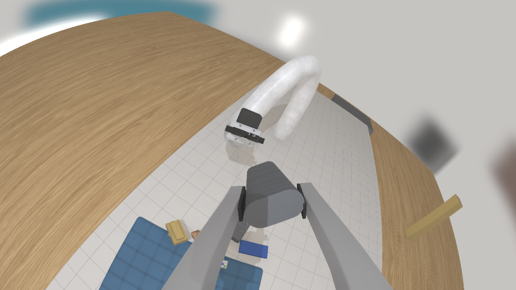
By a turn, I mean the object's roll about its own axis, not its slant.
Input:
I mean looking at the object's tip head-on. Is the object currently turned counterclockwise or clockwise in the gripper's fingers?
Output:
Clockwise
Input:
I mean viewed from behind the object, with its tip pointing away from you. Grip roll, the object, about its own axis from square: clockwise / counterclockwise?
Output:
Counterclockwise
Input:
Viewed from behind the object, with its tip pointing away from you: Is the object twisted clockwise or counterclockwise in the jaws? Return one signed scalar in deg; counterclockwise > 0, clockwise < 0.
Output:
16
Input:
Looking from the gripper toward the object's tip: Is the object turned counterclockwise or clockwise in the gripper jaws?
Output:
Counterclockwise
